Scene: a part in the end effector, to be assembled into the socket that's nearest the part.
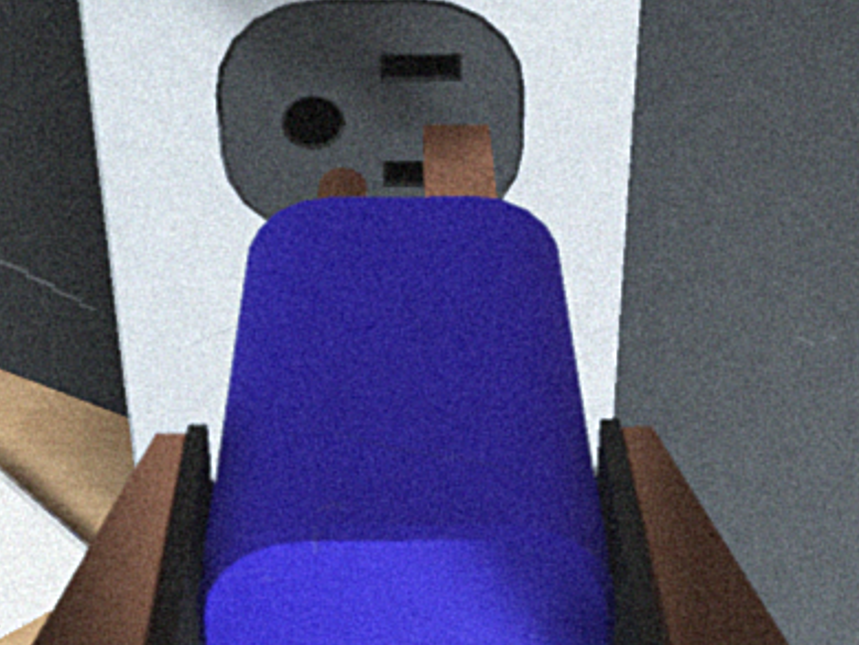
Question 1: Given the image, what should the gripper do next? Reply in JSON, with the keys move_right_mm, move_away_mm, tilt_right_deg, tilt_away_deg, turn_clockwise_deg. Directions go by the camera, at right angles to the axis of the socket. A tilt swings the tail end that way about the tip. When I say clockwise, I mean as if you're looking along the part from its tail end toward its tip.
{"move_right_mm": -3.2, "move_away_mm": -2.2, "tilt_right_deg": 0, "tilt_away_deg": 0, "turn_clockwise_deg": 0}
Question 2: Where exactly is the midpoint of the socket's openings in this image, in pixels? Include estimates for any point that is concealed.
(370, 122)
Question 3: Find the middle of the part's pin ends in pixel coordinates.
(402, 183)
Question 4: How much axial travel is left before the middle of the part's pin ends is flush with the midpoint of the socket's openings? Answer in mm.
7.4 mm
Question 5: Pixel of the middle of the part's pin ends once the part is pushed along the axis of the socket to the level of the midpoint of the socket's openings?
(402, 140)
